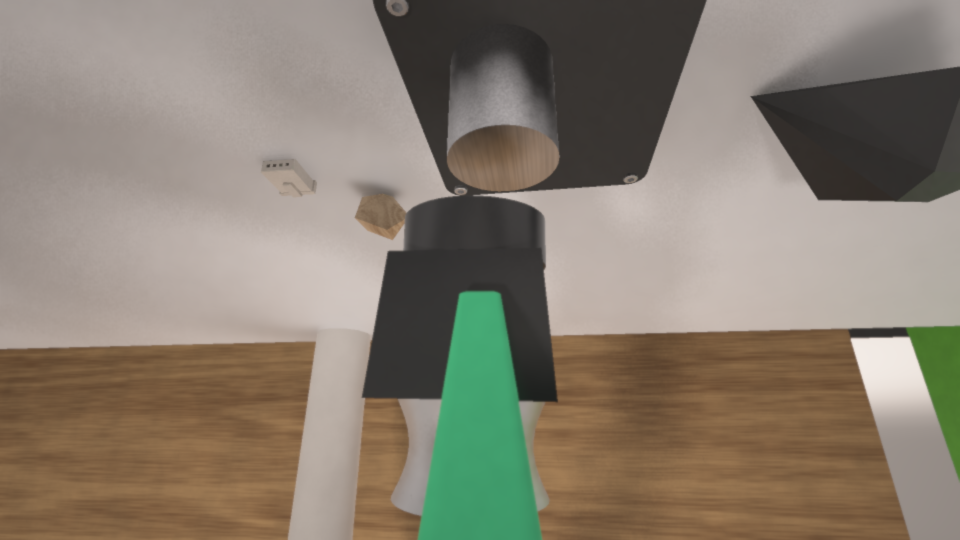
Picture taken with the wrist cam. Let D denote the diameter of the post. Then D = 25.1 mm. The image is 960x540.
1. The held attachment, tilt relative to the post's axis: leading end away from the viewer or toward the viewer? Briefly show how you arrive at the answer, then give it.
If it were straight, the held attachment would be seen about 62° from end-on
It's seen about 71° from end-on
Its tail end leans 71 - 62 = 9° away from the viewer, so its leading end points toward the viewer
So: toward
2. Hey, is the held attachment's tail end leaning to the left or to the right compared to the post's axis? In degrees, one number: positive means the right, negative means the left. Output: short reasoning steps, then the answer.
Leading end at [475, 221]
10 mm back along its center line: [474, 266]
If it were straight, that would be at [474, 264]
The difference has a component of 0.5 px to the left
At about 4.85 px/mm, that's 0.5 / 4.85 = 0.1 mm
Its tail end leans asin(0.1 / 10) = 1° that way, so its leading end points to the right
So: -1
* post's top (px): [502, 161]
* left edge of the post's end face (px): [447, 162]
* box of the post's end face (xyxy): [447, 124, 558, 191]
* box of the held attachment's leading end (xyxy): [405, 194, 544, 240]
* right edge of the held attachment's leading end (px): [544, 221]
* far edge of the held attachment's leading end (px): [477, 240]
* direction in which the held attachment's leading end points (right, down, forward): [0.01, -0.98, 0.22]
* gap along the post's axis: 15.0 mm
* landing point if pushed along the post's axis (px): [475, 161]
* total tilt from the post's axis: 9°
